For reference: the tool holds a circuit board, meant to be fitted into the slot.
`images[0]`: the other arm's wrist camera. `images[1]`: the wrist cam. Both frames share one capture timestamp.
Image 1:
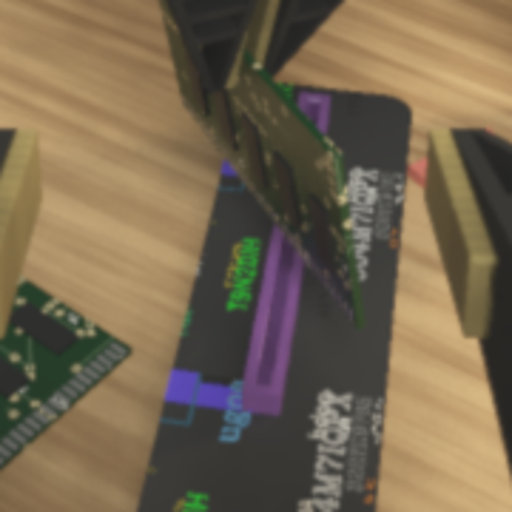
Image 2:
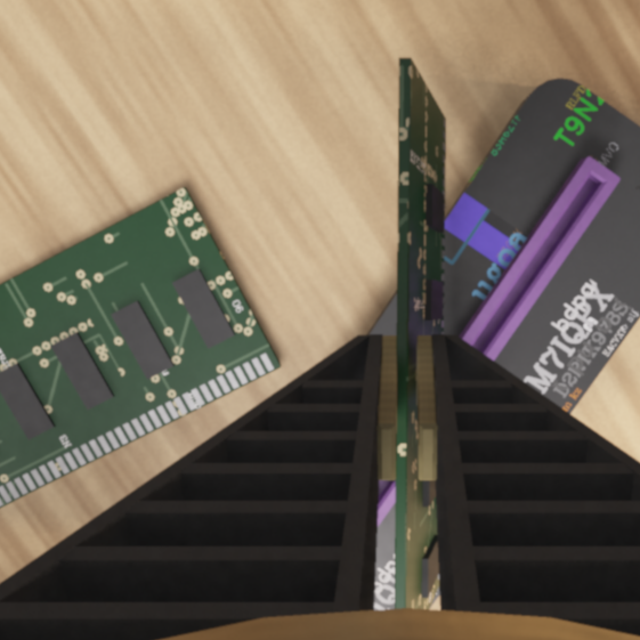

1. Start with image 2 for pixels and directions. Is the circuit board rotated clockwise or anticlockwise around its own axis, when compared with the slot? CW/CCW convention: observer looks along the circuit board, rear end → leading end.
anticlockwise
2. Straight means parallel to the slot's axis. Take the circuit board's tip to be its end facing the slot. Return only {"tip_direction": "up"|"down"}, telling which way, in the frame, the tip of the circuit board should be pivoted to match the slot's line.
{"tip_direction": "up"}
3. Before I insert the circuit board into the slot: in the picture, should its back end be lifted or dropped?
Dropped
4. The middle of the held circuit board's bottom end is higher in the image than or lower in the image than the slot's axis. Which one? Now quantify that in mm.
4 mm higher
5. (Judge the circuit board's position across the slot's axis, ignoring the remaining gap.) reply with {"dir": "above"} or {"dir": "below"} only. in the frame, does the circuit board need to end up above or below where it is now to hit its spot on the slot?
{"dir": "below"}
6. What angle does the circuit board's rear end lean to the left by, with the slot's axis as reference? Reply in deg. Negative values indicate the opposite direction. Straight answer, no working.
8.4
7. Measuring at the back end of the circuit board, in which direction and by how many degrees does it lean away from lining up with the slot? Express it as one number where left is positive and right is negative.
+8.4°
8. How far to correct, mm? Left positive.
-5 mm
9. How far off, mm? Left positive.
5 mm
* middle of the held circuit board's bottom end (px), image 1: (263, 203)
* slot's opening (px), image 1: (291, 225)
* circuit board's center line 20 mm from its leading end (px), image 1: (248, 125)
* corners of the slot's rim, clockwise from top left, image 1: (308, 102), (319, 103), (270, 379), (257, 377)
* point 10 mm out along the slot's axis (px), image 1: (294, 188)
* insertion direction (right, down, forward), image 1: [-0.02, 0.74, 0.67]
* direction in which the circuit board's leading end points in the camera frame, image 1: [0.16, 0.76, 0.64]
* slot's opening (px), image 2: (464, 370)
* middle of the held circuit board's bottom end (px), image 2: (439, 354)
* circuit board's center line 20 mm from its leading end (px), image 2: (423, 361)
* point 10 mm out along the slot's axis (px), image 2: (466, 381)
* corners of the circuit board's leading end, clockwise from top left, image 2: (437, 130), (446, 130), (441, 571), (432, 570)
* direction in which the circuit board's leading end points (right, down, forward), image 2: [0.16, -0.07, 0.98]
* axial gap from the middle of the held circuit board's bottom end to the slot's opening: 5 mm
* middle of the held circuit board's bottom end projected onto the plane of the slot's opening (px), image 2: (438, 350)
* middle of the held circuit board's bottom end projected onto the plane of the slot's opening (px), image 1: (263, 220)
